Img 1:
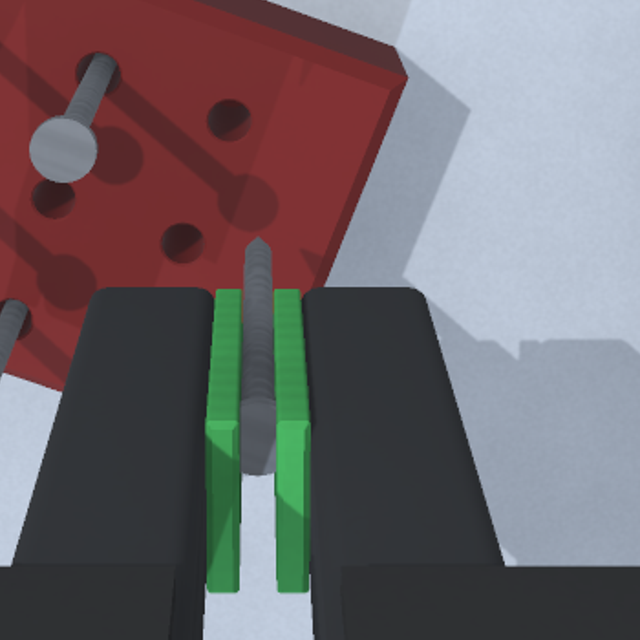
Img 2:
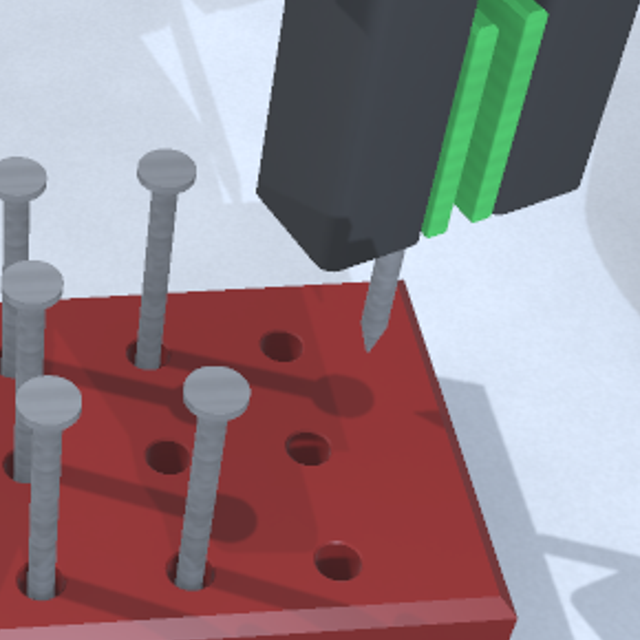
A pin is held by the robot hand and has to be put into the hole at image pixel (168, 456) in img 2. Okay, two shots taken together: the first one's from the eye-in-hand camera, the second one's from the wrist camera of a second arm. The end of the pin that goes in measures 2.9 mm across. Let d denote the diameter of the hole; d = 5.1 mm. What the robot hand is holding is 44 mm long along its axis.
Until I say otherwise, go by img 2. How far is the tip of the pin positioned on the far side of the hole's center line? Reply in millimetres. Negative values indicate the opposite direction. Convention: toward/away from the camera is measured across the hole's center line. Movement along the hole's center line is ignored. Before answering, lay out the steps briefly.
Img 2: tip at (367, 350), hole at (168, 456)
Img 1: tip at (258, 238), hole at (54, 199)
Let g be the gap along the axis, d the offset away from img 2's camera, and s the offset to the right in img 2
s ≈ 20.0 mm
In img 2 it looks 14.6 mm out along the axis: 0.65 g + 0.76 d - 0.06 s = 14.6
In img 1 it looks -4.8 mm out along the axis: 0.36 g - 0.9 d + 0.23 s = -4.8
Solving: g = 8.2 mm, d = 13.7 mm
=> 13.7
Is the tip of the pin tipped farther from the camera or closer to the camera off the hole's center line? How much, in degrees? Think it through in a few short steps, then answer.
Tip at (367, 350)
10 mm back along its center line: (382, 287)
If it were straight, that would be at (382, 287)
The difference has a component of 0.0 px closer to the camera
At about 6.28 px/mm, that's 0.0 / 6.28 = 0.0 mm
Its tail end leans asin(0.0 / 10) = 0° that way
=> 0°
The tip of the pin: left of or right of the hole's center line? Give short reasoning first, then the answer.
Tip at (367, 350), hole at (168, 456)
Gap along the axis ≈ 8.3 mm
Pushed straight in, it lands at (356, 399)
Its miss has a component of 175.0 px right
Scale that way ≈ 8.74 px/mm
Offset = 175.0 / 8.74 = 20.0 mm
=> right
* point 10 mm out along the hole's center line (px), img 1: (40, 230)
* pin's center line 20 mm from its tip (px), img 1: (258, 313)
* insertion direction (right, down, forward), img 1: [0.00, -0.20, 0.98]
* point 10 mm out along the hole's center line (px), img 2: (175, 397)
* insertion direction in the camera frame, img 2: [0.00, 0.66, 0.75]
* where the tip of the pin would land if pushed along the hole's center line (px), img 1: (258, 212)
